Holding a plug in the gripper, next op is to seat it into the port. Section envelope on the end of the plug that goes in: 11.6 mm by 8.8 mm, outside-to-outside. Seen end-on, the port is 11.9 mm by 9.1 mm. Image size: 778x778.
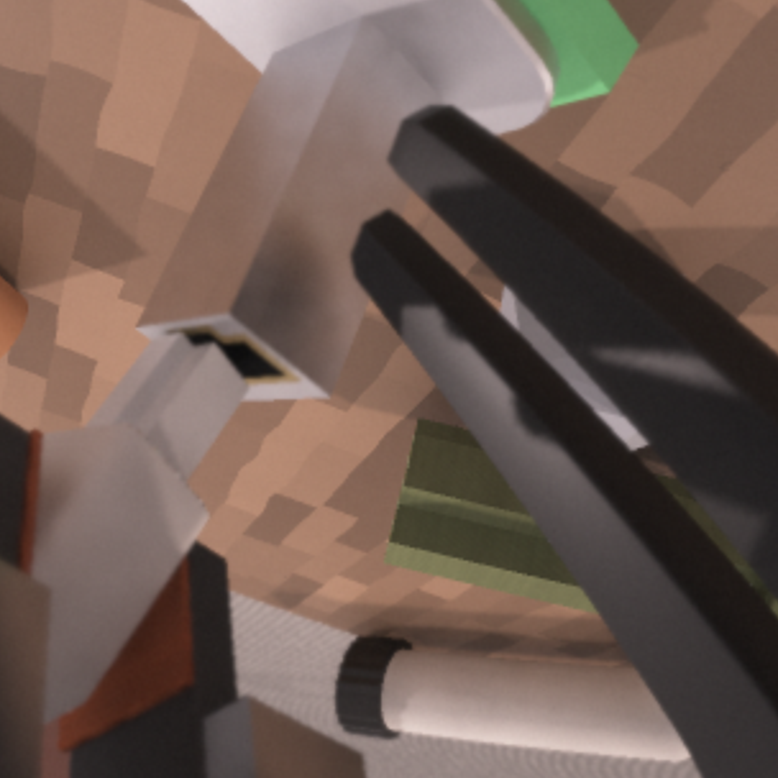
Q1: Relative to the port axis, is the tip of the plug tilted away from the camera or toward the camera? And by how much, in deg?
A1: Away, 11.8°

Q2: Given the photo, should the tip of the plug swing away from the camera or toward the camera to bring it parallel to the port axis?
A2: Toward

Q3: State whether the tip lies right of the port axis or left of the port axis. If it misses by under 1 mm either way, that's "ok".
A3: Left

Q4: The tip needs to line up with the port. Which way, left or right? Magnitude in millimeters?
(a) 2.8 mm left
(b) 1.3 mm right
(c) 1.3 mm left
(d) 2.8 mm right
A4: d

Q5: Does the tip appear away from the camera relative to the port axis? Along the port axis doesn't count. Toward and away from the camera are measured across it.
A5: Yes

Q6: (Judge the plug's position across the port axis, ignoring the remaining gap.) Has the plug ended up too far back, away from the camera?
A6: Yes
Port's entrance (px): [230, 361]
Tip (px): [198, 370]
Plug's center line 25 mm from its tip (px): [70, 546]
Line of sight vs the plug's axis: 58.2°
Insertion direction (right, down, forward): [0.42, -0.86, 0.30]
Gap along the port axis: 1.6 mm
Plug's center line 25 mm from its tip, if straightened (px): [100, 578]
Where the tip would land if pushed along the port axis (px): [203, 358]
